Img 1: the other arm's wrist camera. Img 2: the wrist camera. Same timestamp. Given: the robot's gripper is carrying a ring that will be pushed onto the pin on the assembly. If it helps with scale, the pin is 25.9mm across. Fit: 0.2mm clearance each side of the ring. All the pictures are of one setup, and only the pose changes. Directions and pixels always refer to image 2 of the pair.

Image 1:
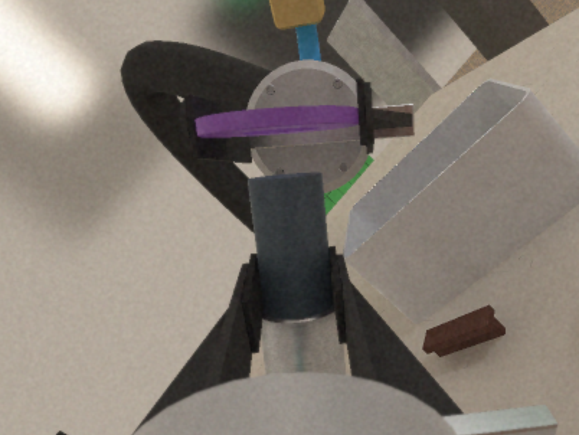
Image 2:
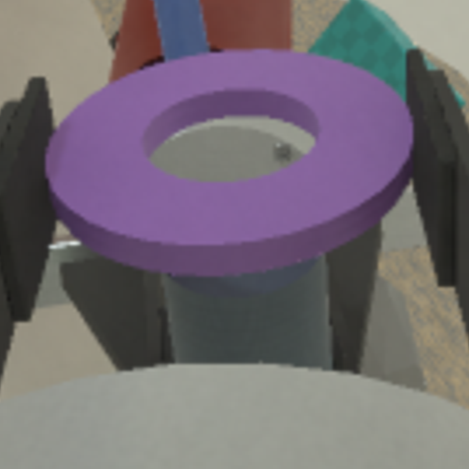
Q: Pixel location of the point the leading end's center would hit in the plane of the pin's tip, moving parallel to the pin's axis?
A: (242, 242)
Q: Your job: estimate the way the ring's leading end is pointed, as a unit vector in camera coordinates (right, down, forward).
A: [0.05, 0.90, 0.44]

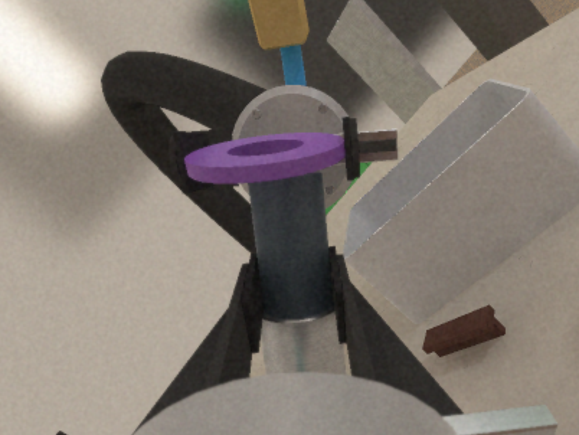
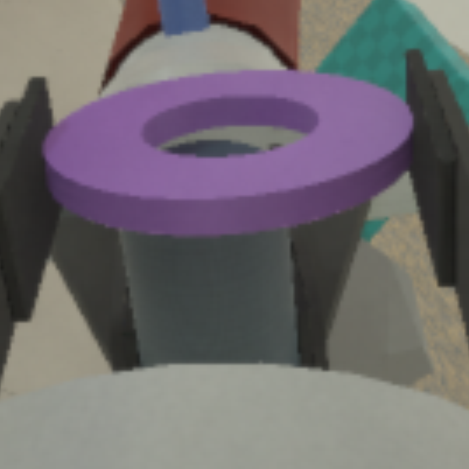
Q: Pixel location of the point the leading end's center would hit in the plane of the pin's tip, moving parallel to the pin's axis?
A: (236, 185)
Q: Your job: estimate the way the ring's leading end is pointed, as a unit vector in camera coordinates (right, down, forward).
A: [0.05, 0.96, 0.26]

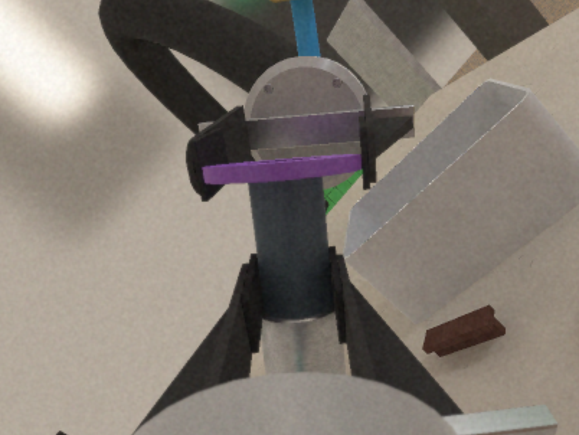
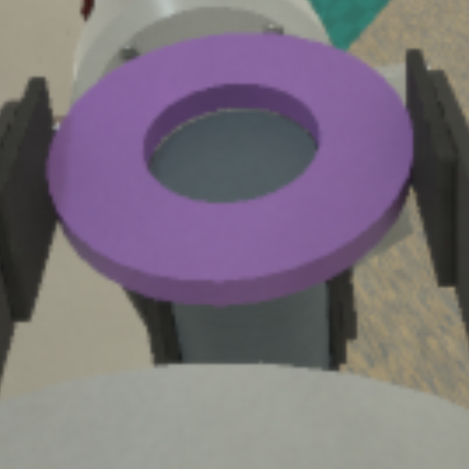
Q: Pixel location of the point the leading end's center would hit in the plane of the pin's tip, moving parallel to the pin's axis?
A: (234, 165)
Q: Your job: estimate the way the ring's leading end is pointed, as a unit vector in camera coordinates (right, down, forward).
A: [0.03, 0.81, 0.59]

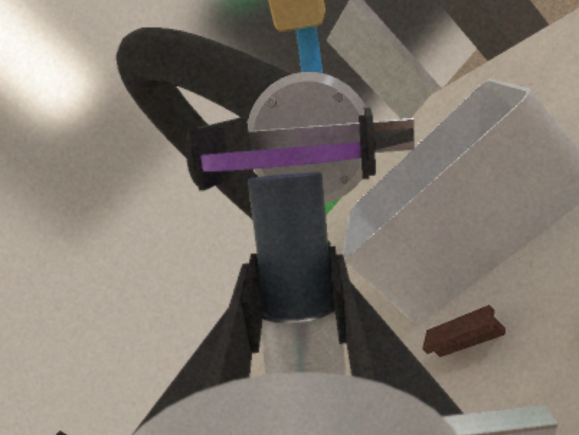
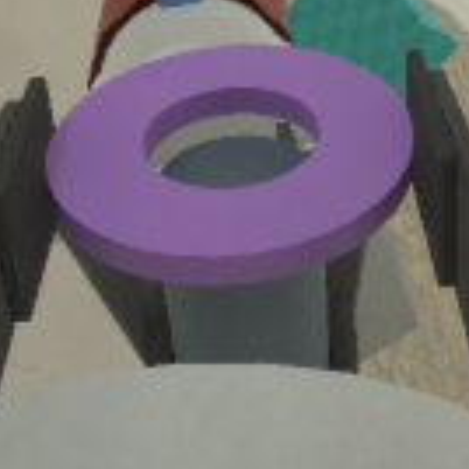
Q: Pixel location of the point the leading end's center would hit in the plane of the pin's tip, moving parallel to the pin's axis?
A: (236, 184)
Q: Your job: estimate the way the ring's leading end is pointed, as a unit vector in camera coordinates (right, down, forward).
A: [0.03, 0.87, 0.48]
